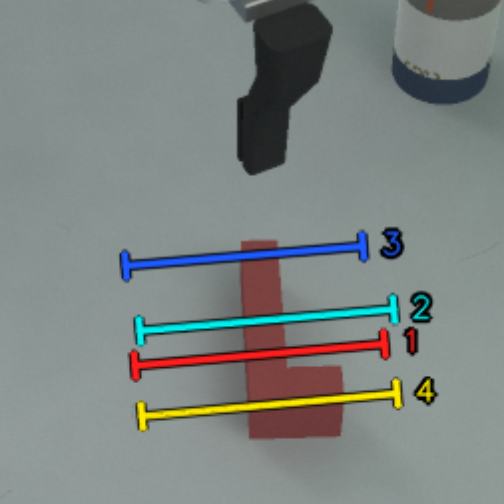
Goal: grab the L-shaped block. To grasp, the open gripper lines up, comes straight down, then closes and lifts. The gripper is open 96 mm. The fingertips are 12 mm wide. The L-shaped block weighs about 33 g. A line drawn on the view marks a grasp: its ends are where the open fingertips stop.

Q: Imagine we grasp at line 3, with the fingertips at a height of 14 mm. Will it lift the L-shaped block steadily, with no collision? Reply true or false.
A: true
